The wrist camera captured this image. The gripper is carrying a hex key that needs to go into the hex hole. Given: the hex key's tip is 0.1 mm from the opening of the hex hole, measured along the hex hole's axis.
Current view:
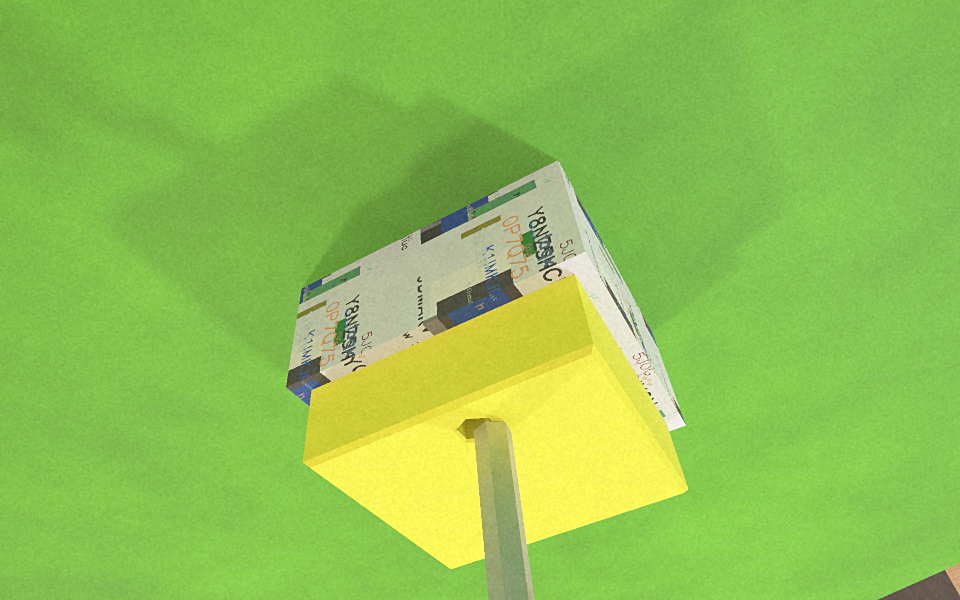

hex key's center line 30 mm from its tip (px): (508, 569)
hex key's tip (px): (492, 429)
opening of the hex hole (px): (476, 430)
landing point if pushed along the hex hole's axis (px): (492, 429)
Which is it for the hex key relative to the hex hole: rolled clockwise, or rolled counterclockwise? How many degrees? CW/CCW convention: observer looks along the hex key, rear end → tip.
clockwise, 9 deg
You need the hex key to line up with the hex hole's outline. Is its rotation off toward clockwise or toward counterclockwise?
It's off toward clockwise.
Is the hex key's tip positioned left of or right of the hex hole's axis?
right
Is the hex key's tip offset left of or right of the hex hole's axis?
right
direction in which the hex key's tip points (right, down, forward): [-0.07, -0.69, 0.72]
